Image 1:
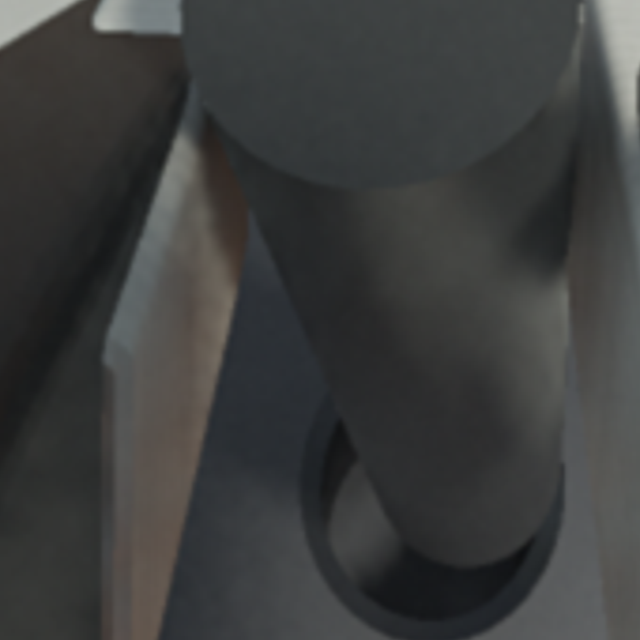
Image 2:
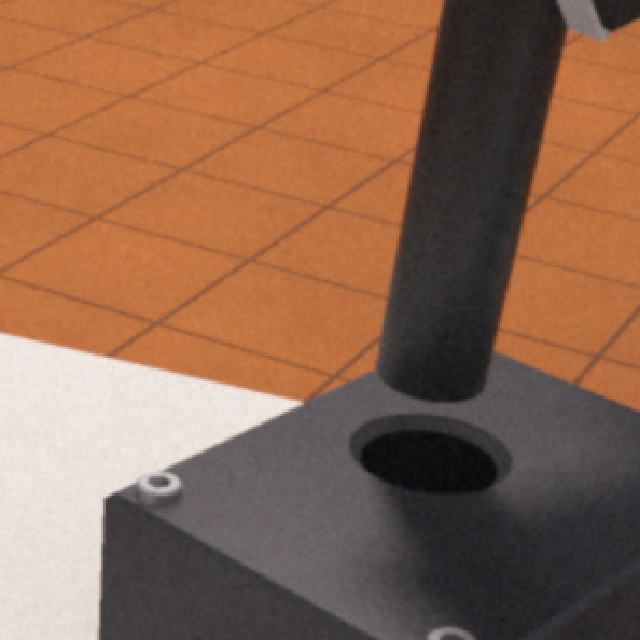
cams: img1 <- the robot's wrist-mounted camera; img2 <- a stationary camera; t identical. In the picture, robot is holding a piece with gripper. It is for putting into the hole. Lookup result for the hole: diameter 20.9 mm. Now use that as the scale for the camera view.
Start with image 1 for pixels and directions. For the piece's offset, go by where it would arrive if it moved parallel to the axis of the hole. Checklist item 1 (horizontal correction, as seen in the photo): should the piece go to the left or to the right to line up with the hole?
Left
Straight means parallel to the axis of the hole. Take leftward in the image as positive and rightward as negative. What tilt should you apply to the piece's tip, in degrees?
5°
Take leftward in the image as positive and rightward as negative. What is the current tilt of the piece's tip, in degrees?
-5°
